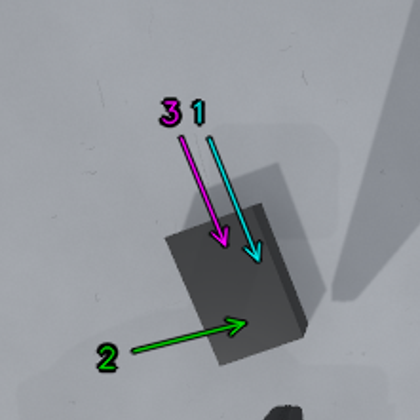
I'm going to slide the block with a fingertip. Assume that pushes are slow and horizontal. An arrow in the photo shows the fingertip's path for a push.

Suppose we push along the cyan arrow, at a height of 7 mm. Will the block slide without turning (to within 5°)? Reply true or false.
false

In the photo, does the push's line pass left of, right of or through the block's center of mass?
Right of it

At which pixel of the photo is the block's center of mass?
(240, 283)

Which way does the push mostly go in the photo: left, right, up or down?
down
